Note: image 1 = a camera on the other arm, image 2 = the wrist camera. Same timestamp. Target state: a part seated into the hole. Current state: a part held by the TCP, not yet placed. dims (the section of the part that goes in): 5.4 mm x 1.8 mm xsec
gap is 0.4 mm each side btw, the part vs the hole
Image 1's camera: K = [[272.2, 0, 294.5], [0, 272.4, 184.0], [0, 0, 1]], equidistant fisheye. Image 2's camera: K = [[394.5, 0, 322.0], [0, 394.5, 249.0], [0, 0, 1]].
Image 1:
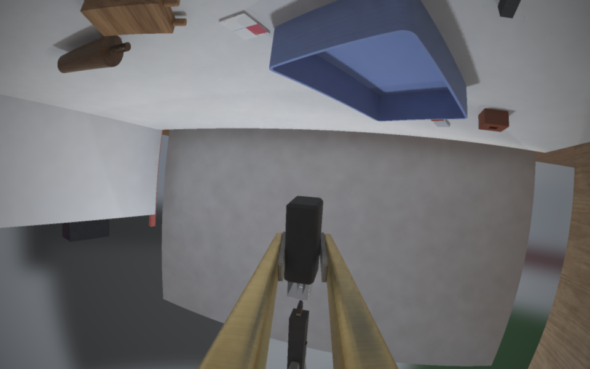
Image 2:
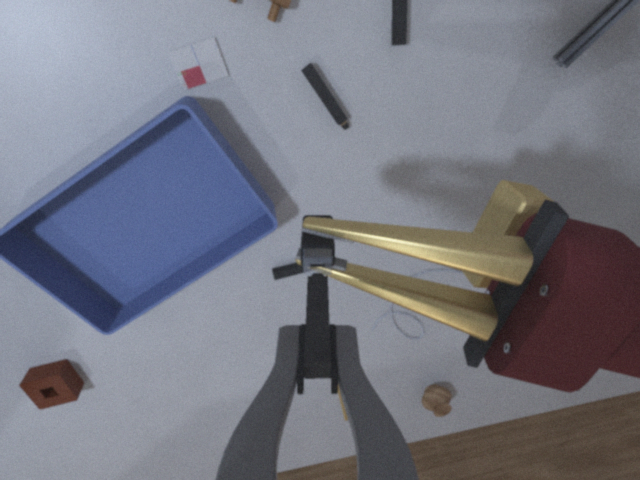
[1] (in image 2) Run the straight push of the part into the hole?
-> Yes. It's lined up and straight, so slide it straight in.

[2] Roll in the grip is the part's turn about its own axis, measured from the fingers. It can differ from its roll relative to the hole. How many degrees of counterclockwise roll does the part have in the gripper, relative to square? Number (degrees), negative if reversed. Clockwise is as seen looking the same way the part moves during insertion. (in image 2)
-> 0
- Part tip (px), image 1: [300, 302]
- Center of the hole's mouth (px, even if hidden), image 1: [300, 291]
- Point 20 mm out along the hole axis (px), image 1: [298, 326]
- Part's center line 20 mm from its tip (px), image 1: [298, 335]
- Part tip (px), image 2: [317, 274]
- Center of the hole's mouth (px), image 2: [317, 266]
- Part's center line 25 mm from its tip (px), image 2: [317, 312]
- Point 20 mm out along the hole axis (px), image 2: [317, 294]
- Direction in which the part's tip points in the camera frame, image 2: [-0.01, -0.51, 0.86]
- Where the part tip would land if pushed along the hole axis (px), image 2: [317, 266]
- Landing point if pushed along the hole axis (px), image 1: [300, 291]
